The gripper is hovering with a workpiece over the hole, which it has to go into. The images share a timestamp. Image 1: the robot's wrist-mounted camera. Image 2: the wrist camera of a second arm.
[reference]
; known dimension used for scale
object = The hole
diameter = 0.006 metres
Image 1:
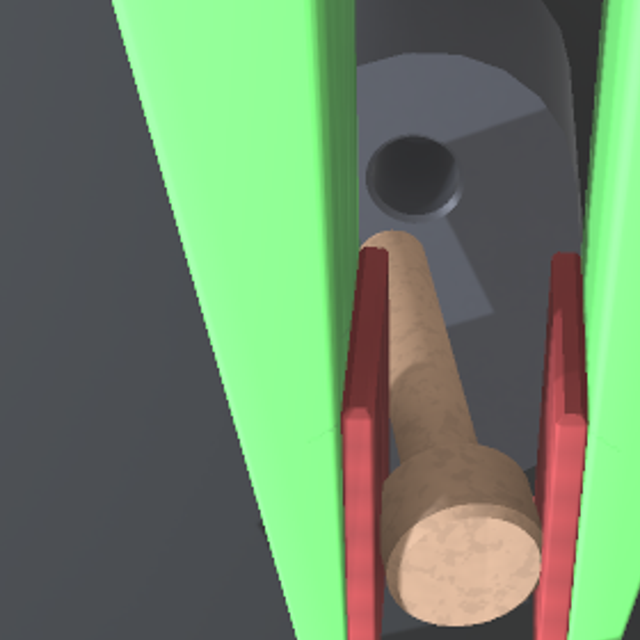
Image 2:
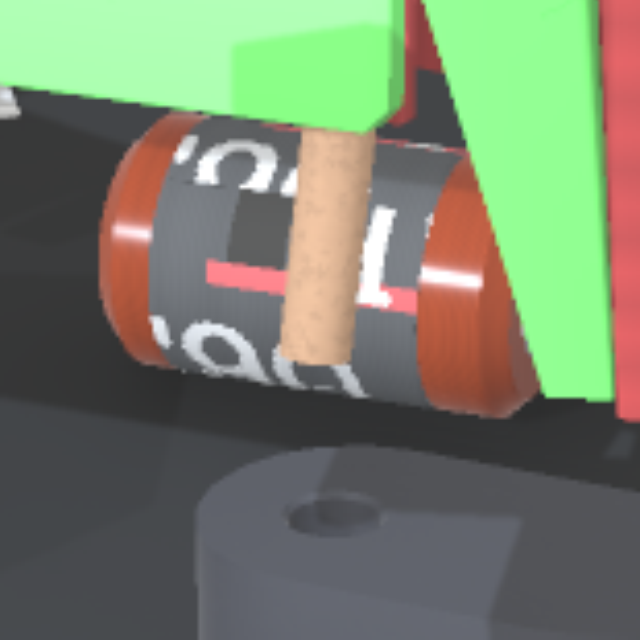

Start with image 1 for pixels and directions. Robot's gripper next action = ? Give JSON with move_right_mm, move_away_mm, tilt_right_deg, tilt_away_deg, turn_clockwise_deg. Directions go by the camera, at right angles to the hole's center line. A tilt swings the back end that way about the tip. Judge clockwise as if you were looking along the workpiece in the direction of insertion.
{"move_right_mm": 1.2, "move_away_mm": 0.6, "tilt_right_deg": -11, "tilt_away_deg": 0, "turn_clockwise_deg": 0}
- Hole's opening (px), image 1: x=415, y=179
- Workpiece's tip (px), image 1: x=390, y=261
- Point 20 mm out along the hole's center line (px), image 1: x=401, y=347
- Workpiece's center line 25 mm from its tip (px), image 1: x=454, y=513
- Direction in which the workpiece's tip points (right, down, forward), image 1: [-0.15, -0.72, 0.68]
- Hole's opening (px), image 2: x=335, y=513
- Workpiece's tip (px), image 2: x=314, y=355
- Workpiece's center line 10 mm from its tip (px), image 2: x=331, y=202
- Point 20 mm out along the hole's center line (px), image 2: x=332, y=227
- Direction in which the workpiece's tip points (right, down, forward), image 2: [-0.14, 0.96, 0.25]
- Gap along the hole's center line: 11 mm
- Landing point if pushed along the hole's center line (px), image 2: x=316, y=517
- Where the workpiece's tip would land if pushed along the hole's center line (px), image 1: x=399, y=169

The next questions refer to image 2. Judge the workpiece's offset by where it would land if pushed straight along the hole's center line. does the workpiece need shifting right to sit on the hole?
yes

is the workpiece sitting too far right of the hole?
no
